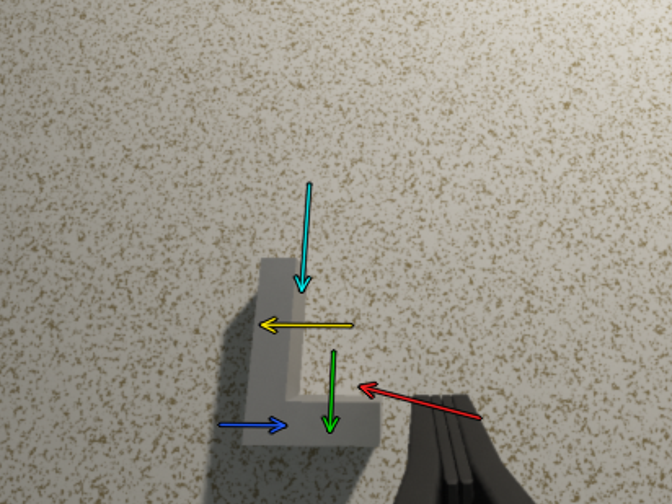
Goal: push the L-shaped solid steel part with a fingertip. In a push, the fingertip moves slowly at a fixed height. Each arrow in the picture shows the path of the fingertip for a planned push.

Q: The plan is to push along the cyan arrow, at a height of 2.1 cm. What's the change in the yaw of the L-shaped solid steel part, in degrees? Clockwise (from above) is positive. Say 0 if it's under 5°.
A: 0
